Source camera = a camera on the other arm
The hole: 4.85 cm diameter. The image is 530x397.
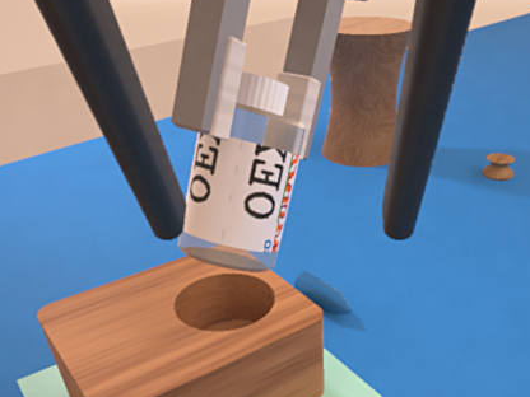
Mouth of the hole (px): (224, 300)
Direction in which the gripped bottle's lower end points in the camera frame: [-0.25, 0.93, 0.27]
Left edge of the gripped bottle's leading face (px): (181, 249)
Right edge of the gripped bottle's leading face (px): (268, 268)
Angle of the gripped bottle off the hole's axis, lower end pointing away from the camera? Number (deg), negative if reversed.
-19
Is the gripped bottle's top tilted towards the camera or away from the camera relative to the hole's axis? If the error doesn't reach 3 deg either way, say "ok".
Away
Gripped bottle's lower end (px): (226, 259)
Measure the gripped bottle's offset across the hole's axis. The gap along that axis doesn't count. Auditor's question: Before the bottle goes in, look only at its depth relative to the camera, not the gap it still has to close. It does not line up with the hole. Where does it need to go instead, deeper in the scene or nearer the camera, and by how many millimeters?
Deeper in the scene, 14.4 mm
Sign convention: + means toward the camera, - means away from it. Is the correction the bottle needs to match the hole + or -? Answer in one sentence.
The correction is -.
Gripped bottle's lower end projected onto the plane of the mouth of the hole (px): (233, 316)
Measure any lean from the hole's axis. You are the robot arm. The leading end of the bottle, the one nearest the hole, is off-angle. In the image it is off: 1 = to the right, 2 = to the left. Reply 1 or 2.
2
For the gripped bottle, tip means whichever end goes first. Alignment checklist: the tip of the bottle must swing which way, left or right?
right
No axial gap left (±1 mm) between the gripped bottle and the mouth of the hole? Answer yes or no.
No
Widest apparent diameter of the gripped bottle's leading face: 89 px
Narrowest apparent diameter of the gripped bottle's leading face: 17 px
